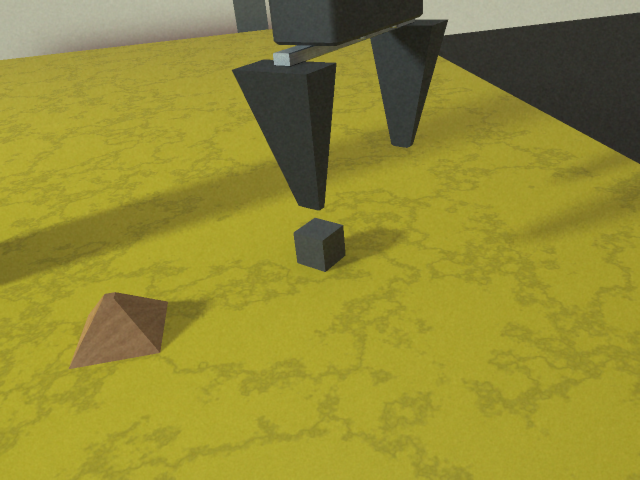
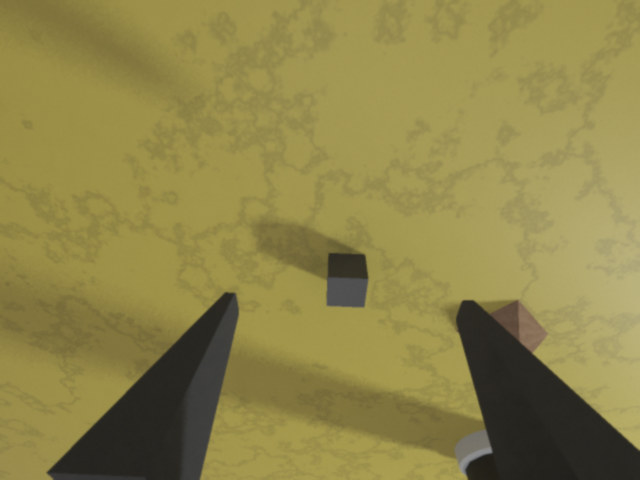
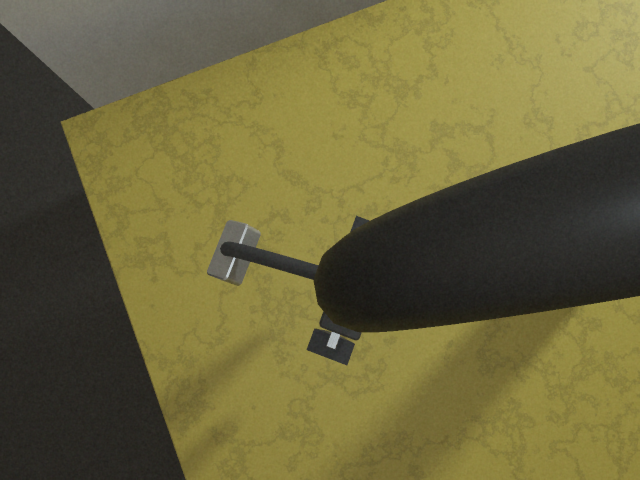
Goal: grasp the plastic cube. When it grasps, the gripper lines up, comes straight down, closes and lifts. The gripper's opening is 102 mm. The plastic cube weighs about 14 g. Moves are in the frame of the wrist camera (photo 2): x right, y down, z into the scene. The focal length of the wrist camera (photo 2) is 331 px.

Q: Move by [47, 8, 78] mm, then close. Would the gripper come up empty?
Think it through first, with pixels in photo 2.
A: Open fingertips: [333, 292] and [480, 296]
Their height above the table: 11 mm
Way in: a finger hits the plastic cube at [333, 305].
Answer: Yes

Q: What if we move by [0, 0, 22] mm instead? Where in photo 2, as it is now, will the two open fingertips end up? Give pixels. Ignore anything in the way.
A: [247, 294] and [441, 300]

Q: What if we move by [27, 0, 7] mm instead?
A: [296, 299] and [509, 306]

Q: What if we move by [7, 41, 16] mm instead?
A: [259, 375] and [459, 383]
